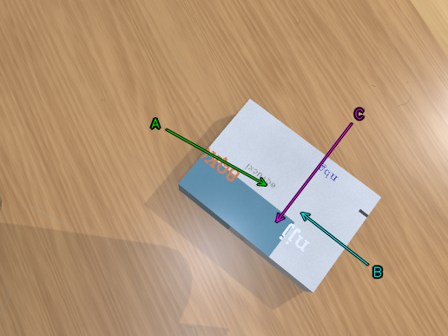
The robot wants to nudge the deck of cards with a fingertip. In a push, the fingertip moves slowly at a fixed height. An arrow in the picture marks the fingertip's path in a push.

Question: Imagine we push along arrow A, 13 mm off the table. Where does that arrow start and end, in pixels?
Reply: From [166, 129] to [265, 184]

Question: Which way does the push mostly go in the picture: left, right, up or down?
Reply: right

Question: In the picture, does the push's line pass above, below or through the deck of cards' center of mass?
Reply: Through it

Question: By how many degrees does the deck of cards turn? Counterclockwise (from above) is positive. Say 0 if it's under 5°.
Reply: 0
